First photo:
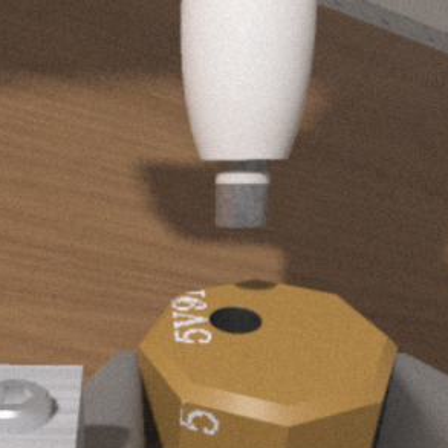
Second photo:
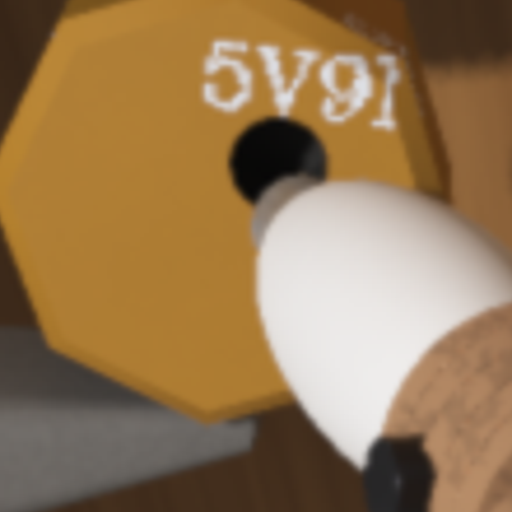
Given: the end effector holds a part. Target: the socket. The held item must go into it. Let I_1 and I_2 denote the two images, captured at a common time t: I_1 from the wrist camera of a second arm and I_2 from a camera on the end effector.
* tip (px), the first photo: (241, 225)
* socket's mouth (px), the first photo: (235, 319)
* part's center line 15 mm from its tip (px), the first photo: (246, 77)
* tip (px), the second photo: (296, 221)
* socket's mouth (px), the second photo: (278, 165)
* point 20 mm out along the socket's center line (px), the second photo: (264, 274)
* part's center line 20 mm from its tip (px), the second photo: (420, 345)
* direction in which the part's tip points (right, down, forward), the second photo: [-0.38, -0.51, 0.77]
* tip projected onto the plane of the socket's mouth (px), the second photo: (302, 165)
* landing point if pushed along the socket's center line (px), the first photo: (232, 313)

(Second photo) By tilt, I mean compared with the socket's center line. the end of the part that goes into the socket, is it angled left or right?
left

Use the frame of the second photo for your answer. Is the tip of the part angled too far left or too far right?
Too far left

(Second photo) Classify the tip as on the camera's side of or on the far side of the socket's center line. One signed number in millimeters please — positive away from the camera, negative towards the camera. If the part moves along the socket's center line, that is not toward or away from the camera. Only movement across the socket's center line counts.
-0.3

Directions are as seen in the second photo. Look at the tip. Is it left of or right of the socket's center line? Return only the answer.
right

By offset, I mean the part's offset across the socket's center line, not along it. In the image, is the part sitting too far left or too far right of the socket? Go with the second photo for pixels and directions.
Right

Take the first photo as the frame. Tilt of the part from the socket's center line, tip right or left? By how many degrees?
4° right
